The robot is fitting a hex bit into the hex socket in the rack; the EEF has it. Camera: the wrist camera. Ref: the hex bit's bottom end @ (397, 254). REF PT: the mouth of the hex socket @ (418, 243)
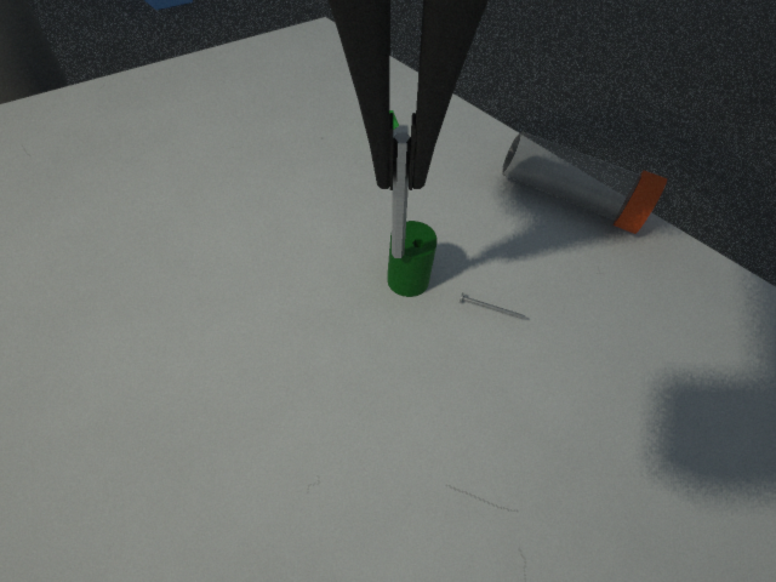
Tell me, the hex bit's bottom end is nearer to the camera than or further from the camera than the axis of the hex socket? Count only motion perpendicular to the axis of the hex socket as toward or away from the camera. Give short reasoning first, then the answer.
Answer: Leading end at (397, 254), hex socket at (418, 243)
Gap along the axis ≈ 1.7 mm
Pushed straight in, it lands at (397, 256)
Its miss has a component of 15.9 px nearer to the camera
Scale that way ≈ 1.62 px/mm
Offset = 15.9 / 1.62 = 9.8 mm
So: Nearer

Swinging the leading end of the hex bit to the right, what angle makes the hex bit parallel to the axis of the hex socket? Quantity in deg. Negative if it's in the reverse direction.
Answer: -2

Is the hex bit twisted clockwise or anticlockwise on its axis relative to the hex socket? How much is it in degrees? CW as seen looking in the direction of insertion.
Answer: Can't tell exactly from this view: somewhere between 10 degrees clockwise and 23 degrees anticlockwise. A closer look or another angle would help.

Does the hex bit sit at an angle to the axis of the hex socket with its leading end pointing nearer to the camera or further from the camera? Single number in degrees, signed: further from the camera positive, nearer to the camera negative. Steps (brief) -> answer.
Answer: If it were straight, the hex bit would be seen about 43° from end-on
It's seen about 33° from end-on
Its rear end leans 43 - 33 = 10° nearer to the camera, so its leading end points further from the camera
So: 10
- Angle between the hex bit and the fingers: 0 degrees
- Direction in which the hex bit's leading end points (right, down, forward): [0.00, 0.47, 0.88]
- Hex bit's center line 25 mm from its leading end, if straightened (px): (402, 211)
